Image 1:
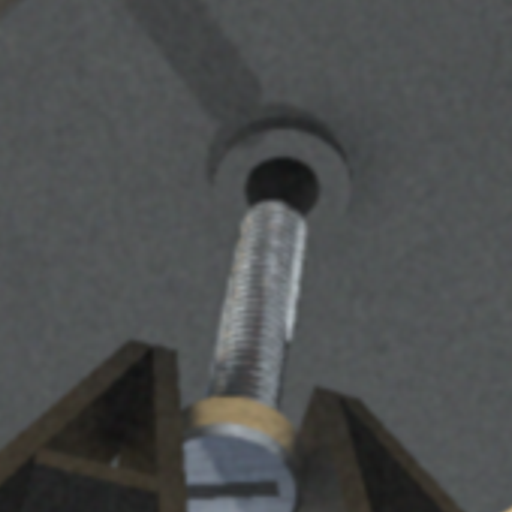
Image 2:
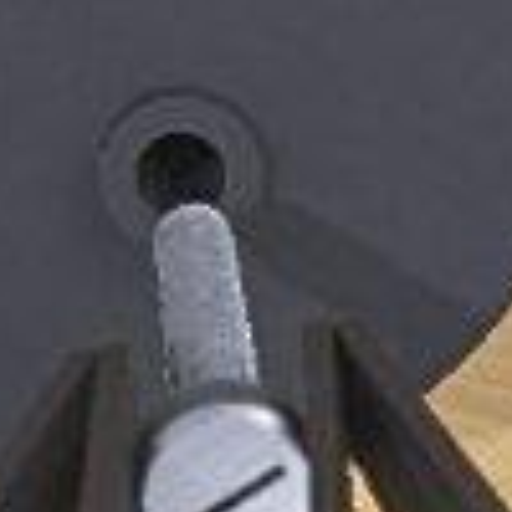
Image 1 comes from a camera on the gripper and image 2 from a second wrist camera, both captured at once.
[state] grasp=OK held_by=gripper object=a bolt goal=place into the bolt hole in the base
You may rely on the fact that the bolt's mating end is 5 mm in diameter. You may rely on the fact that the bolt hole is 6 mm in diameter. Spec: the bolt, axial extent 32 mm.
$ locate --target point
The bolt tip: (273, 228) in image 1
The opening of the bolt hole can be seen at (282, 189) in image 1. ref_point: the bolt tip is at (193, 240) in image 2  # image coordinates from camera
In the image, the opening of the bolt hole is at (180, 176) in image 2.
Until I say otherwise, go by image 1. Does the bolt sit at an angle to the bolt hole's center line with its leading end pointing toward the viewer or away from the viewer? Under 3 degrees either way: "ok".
ok
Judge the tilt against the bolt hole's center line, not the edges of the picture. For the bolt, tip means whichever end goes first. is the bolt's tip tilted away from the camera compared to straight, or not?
yes
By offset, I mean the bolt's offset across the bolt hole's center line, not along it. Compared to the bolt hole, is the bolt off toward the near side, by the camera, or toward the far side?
Toward the near side, 1 mm.
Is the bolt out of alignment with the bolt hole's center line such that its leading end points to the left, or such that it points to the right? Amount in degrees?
5 degrees right
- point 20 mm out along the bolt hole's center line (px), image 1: (283, 333)
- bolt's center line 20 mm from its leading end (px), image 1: (246, 377)
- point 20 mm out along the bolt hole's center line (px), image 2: (165, 311)
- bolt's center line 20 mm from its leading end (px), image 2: (213, 386)
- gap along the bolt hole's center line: 0.8 cm
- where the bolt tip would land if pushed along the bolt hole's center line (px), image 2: (198, 189)
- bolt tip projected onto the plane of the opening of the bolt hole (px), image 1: (273, 175)
